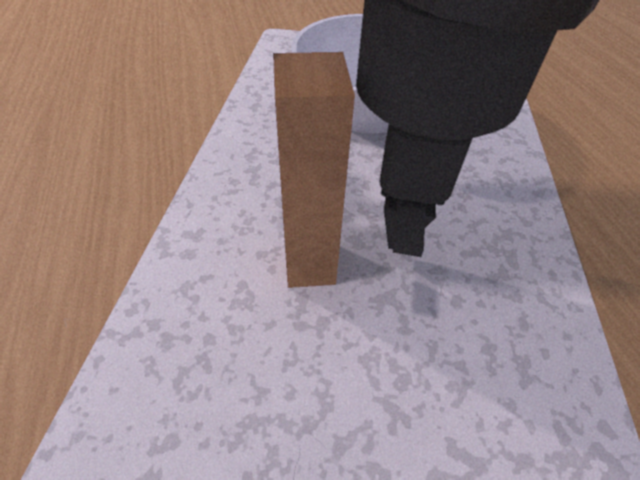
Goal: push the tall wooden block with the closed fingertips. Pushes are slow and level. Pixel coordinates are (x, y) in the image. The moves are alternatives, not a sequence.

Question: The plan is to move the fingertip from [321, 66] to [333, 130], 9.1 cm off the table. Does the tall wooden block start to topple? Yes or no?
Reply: Yes

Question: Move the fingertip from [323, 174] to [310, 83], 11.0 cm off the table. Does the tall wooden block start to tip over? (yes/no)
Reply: yes
